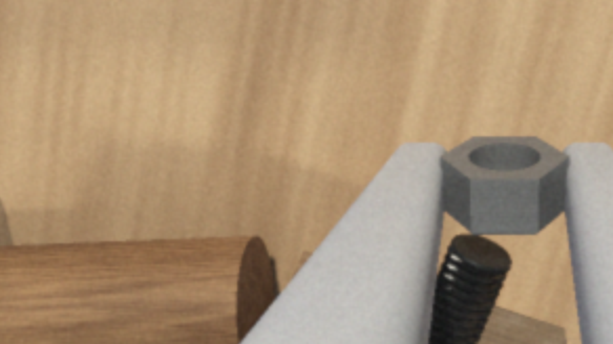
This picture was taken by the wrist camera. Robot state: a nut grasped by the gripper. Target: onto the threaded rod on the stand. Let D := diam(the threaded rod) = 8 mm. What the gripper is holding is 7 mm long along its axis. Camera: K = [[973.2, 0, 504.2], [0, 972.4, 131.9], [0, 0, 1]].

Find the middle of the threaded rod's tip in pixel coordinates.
(482, 250)

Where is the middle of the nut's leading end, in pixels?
(504, 210)

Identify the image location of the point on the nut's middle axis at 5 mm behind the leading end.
(504, 170)

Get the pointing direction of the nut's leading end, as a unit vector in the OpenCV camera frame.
[0.00, 0.93, 0.36]

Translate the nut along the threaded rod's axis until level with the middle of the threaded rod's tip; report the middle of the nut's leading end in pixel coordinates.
(487, 251)

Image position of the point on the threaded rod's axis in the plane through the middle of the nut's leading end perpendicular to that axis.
(499, 208)

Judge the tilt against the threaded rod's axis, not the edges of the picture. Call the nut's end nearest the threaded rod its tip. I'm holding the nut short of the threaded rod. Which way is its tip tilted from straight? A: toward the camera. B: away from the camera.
B

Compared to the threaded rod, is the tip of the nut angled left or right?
Right.

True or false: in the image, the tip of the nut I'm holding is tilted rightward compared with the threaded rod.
True
